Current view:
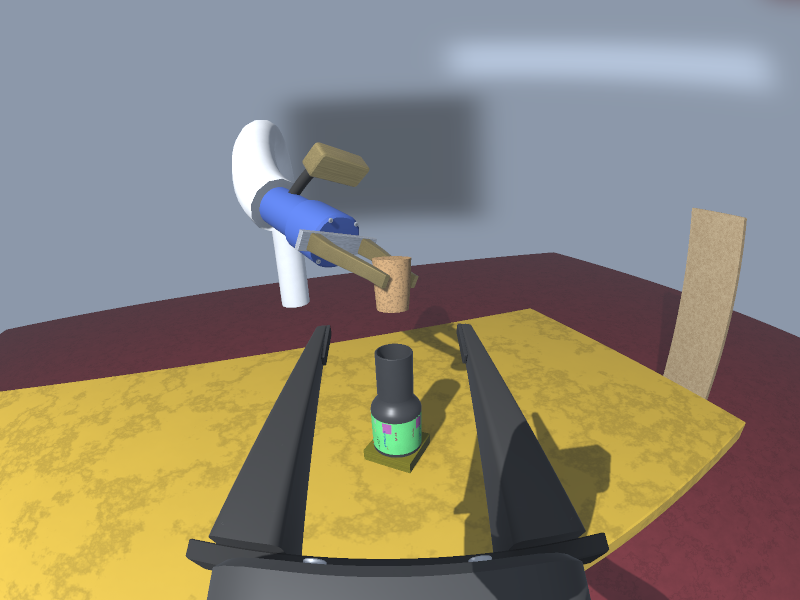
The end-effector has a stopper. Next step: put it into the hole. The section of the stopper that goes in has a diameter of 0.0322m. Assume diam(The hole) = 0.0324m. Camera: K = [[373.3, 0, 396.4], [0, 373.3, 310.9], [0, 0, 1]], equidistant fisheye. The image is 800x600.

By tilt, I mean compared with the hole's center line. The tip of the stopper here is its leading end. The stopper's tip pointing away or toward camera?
toward
